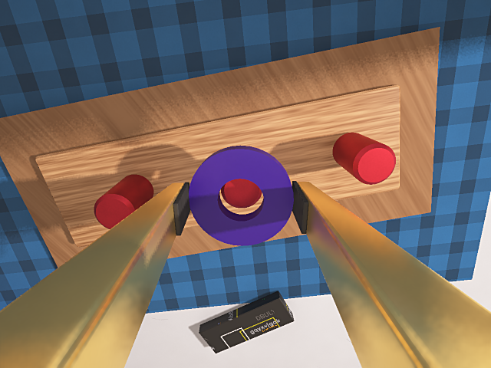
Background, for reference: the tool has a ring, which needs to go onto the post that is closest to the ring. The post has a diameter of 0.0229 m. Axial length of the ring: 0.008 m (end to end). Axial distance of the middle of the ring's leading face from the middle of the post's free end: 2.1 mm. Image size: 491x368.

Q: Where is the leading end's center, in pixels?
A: [241, 194]
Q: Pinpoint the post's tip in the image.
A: [241, 190]
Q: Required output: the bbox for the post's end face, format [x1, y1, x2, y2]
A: [224, 173, 259, 206]
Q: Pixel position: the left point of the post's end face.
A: [224, 190]
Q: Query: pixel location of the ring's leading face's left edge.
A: [192, 194]
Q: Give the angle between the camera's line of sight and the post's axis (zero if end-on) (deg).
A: 22 degrees
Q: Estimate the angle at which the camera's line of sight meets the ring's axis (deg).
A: 23 degrees
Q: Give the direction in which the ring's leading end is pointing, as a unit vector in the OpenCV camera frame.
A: [0.05, -0.34, 0.94]
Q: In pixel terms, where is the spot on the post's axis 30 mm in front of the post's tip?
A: [242, 215]
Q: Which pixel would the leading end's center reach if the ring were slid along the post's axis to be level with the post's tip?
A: [241, 193]
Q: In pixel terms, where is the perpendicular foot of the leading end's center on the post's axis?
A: [241, 192]
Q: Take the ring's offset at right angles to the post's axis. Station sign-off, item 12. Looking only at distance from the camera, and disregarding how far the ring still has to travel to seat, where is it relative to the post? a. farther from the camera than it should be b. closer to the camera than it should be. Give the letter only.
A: a
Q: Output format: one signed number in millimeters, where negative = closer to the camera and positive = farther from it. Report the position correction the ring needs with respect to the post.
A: -1
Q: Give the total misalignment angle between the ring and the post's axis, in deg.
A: 4 degrees
